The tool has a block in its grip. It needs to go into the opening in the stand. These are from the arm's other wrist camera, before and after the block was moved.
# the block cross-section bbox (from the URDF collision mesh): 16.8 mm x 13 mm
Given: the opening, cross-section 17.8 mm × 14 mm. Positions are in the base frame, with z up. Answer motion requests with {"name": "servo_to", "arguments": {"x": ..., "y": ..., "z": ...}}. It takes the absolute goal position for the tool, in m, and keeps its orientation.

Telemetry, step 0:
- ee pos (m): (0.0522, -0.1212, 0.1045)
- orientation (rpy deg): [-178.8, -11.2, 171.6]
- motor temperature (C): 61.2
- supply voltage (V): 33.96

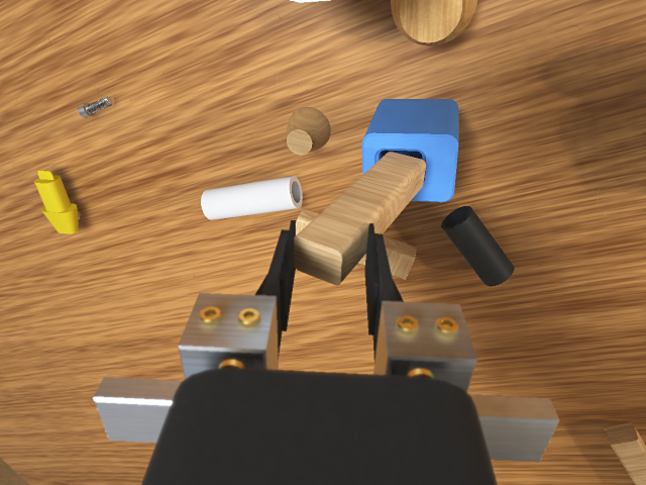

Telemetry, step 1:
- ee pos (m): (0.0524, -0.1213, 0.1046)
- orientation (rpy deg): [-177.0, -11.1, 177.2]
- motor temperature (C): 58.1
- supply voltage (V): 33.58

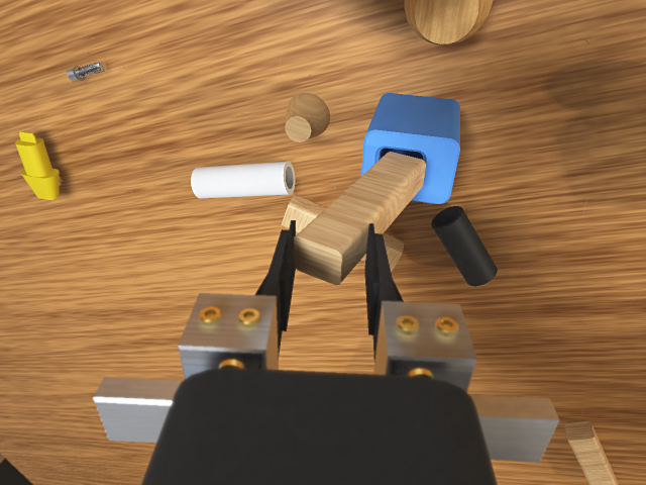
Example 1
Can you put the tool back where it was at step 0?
{"name": "servo_to", "arguments": {"x": 0.0522, "y": -0.1212, "z": 0.1045}}

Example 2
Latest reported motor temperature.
58.1 C
